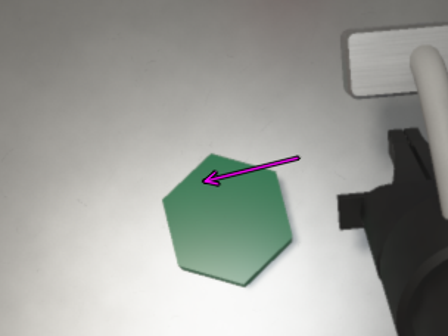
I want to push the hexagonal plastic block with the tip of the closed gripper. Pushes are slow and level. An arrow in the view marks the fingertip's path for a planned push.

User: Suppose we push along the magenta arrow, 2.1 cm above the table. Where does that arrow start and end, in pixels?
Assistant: From (297, 158) to (205, 181)

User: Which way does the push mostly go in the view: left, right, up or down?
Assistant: left

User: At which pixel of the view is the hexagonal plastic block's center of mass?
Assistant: (228, 221)

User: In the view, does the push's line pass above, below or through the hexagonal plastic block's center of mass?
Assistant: Above it

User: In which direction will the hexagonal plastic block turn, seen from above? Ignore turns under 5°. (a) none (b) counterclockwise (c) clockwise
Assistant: b
